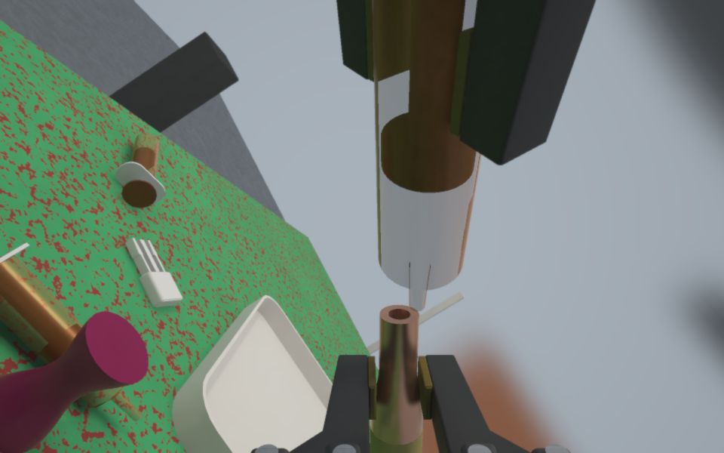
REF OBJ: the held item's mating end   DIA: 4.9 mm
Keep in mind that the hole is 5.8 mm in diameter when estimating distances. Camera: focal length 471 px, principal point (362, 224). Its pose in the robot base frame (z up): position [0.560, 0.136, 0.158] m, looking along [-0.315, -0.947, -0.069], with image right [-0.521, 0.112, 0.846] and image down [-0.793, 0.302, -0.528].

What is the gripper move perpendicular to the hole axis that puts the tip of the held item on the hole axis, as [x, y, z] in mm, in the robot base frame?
[2.0, -3.2, -3.2]
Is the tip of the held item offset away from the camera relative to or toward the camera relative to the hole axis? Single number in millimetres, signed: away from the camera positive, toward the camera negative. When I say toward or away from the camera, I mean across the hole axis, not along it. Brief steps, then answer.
Leading end at (417, 305), hole at (399, 314)
Gap along the axis ≈ 4.0 mm
Pushed straight in, it lands at (416, 319)
Its miss has a component of 4.4 px toward the camera
Scale that way ≈ 1.91 px/mm
Offset = 4.4 / 1.91 = 2.3 mm
Answer: -2.3
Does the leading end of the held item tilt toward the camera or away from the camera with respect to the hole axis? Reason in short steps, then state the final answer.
If it were straight, the held item would be seen about 63° from end-on
It's seen about 36° from end-on
Its rear end leans 63 - 36 = 27° toward the camera, so its leading end points away from the camera
Answer: Away
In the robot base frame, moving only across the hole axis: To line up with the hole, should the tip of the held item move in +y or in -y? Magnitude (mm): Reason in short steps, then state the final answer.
Move right ≈ -4.4 mm, along [-0.51, 0.22, 0.83]
Move away from the camera ≈ 2.3 mm, along [-0.11, -0.98, 0.19]
y: -4.4 × 0.22 + 2.3 × -0.98 = -3.2 mm
Answer: -y, 3.2 mm
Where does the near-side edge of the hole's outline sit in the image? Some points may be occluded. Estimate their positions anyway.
(399, 319)
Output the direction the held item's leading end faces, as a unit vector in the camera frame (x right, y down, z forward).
[0.04, 0.71, 0.70]
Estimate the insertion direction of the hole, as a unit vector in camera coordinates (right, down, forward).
[0.00, 0.95, 0.30]
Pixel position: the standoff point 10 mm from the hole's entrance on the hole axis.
(400, 278)
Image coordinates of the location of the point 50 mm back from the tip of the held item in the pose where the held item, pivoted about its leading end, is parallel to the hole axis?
(425, 98)
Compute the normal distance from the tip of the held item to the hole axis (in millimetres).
5.0 mm
